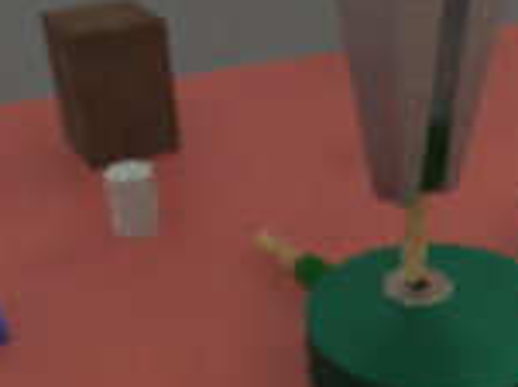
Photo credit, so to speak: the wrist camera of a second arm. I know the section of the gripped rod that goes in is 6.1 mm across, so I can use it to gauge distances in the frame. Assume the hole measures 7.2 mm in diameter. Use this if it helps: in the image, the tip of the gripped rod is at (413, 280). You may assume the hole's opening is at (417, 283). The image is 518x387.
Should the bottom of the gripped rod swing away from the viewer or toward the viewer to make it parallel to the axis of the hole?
away
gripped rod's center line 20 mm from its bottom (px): (415, 217)
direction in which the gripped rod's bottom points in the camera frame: [-0.01, 0.92, 0.39]
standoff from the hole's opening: 1 mm
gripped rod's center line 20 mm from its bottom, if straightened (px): (415, 221)
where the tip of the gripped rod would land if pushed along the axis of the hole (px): (412, 284)
